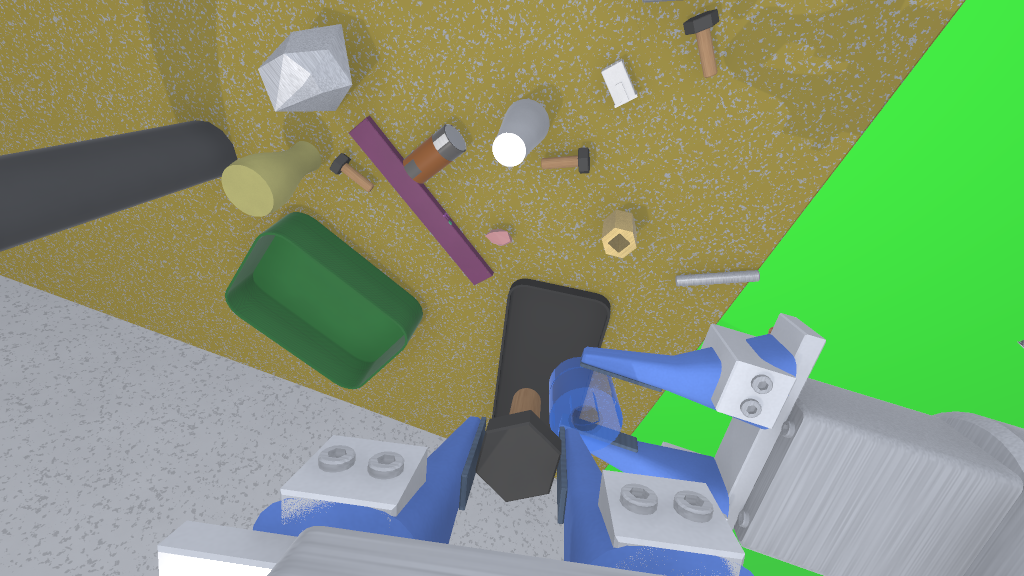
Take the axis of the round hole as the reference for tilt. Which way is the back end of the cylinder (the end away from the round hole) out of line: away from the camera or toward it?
Toward it

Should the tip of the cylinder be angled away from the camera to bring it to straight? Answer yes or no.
no

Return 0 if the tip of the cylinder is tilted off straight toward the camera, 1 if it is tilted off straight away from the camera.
1

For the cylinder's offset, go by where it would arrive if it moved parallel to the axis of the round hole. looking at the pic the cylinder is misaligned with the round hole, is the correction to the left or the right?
to the right

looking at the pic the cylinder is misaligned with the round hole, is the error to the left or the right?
to the left

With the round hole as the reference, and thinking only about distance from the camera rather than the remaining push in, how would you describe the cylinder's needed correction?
Further from the camera

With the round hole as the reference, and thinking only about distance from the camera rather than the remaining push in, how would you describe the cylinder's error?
Closer to the camera than the target

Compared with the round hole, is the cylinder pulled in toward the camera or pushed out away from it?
Pulled in
